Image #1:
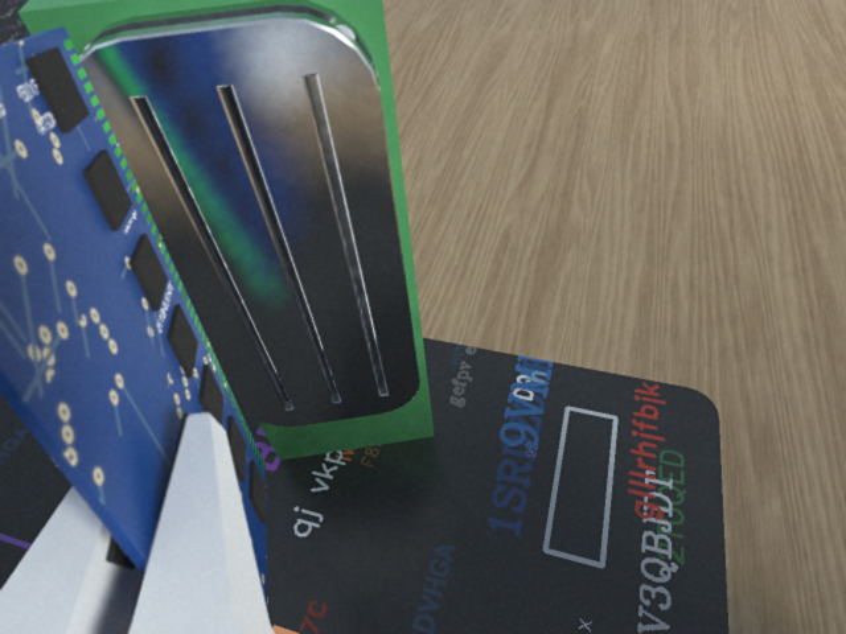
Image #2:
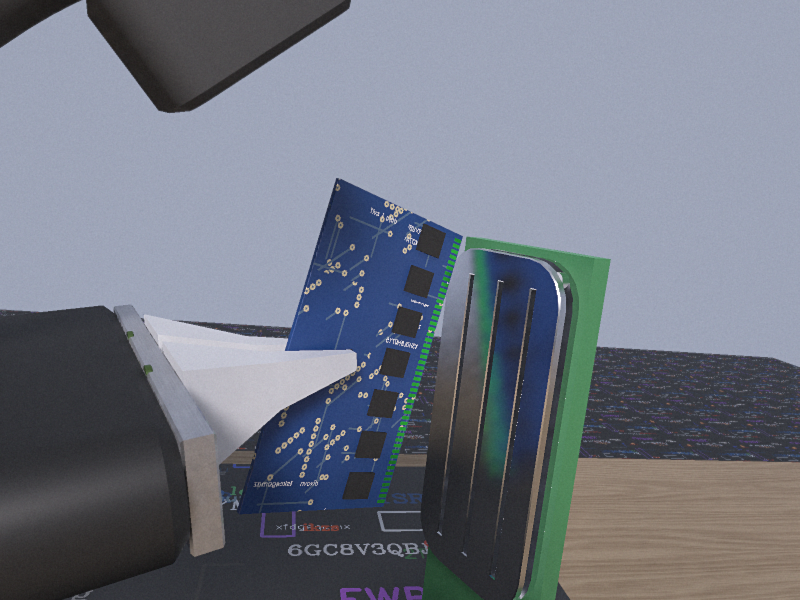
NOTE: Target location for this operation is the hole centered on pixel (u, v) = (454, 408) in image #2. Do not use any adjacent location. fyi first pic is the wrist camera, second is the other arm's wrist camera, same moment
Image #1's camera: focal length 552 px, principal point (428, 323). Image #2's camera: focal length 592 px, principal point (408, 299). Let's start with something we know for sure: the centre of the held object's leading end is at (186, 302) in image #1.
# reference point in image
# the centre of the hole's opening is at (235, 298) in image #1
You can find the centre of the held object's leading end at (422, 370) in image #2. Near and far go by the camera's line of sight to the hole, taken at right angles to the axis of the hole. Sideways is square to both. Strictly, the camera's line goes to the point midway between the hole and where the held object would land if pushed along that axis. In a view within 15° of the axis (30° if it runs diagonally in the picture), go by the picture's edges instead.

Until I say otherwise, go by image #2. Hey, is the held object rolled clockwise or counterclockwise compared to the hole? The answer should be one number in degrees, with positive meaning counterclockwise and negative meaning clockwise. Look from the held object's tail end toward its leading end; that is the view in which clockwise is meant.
1
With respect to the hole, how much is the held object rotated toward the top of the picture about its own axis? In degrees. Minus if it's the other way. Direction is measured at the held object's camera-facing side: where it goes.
1
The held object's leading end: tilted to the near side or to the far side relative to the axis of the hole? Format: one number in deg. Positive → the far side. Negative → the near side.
13
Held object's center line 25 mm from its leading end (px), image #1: (170, 379)
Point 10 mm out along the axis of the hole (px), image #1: (231, 330)
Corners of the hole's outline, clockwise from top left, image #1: (138, 111), (150, 110), (290, 405), (284, 406)
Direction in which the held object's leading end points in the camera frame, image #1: [-0.25, -0.53, 0.81]
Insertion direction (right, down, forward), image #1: [-0.13, -0.75, 0.65]
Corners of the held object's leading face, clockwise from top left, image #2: (458, 242), (461, 243), (385, 499), (382, 497)
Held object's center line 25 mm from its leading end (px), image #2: (370, 360)
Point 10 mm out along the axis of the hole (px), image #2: (433, 411)
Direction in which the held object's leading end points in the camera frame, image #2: [0.67, 0.21, 0.71]
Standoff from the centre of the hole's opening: 14.3 mm
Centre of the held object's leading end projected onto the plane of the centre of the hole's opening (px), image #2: (453, 367)
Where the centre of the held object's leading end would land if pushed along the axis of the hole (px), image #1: (197, 254)
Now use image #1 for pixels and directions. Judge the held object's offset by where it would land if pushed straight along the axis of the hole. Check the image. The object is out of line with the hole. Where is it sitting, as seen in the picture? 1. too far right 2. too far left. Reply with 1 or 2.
2
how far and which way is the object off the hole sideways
9.5 mm left
